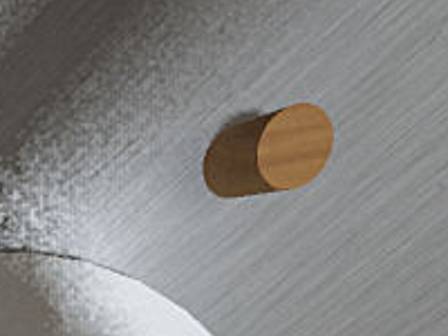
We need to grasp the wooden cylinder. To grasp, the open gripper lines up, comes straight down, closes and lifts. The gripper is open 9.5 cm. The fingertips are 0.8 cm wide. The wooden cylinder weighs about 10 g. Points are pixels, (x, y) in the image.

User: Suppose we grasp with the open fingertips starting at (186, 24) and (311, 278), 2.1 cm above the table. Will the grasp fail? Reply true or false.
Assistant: false
